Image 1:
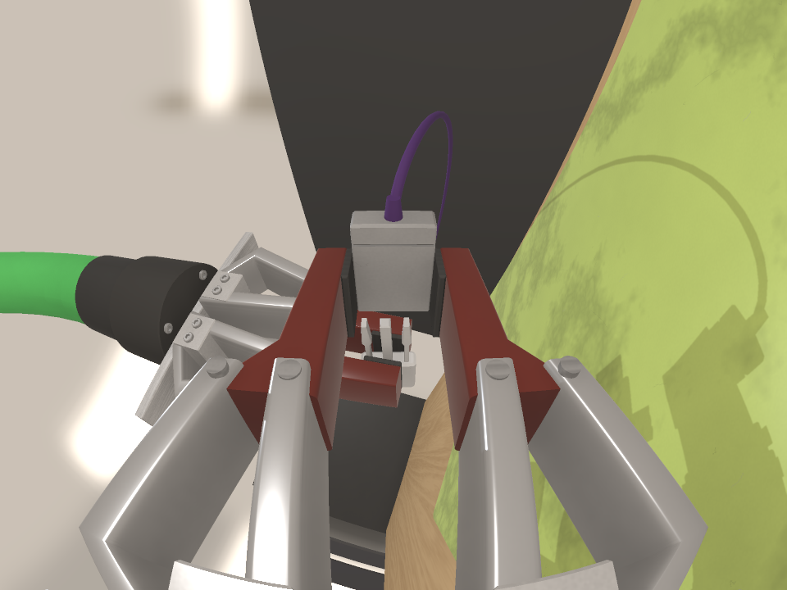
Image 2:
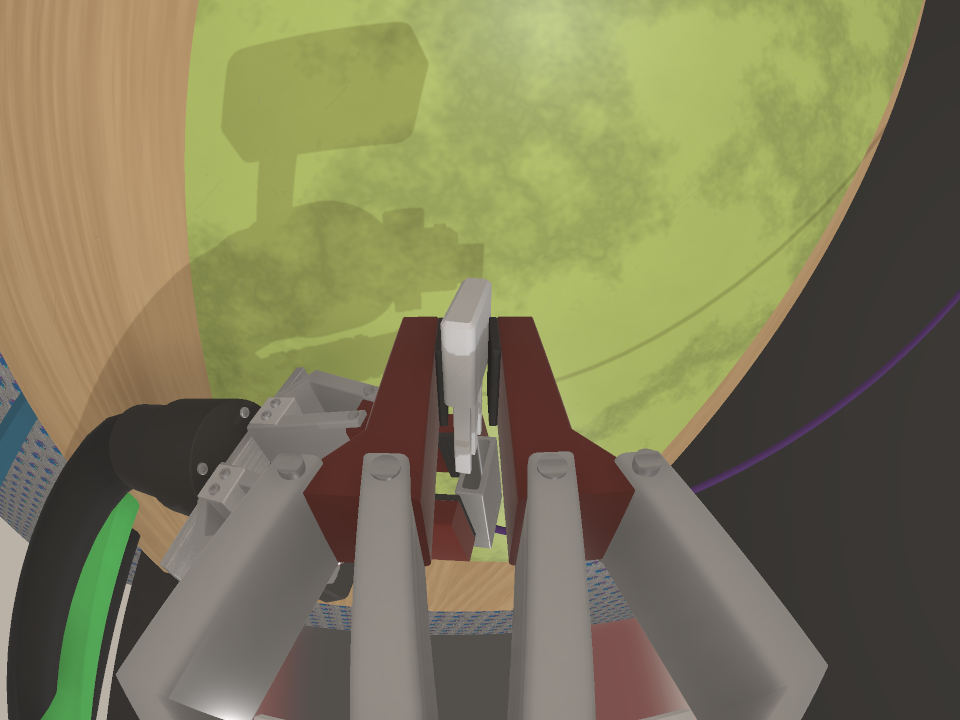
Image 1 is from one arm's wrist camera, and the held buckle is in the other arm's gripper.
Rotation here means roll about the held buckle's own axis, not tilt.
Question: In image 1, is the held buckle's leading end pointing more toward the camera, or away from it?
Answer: toward
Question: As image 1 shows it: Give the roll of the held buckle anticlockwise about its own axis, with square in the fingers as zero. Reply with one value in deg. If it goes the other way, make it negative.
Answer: 12
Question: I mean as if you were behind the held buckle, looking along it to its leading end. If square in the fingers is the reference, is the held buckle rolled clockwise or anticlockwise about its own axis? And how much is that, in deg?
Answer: 12 degrees clockwise
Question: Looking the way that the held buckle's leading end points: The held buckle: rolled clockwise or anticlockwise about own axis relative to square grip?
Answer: clockwise
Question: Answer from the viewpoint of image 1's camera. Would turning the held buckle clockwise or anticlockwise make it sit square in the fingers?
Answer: clockwise
